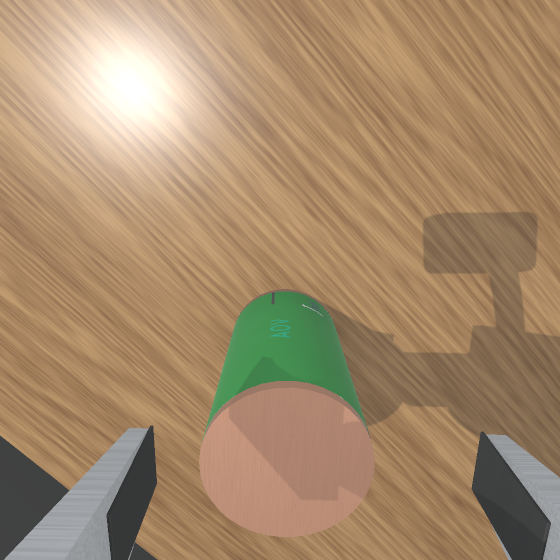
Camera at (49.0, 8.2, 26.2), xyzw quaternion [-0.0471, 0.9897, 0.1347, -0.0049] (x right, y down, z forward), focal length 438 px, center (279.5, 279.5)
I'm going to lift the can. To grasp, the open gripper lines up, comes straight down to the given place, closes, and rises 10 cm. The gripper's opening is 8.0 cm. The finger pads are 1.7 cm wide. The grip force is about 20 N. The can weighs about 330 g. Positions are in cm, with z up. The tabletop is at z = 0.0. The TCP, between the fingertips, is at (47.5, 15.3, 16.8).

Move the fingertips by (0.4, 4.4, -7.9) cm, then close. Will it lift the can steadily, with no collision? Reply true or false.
true
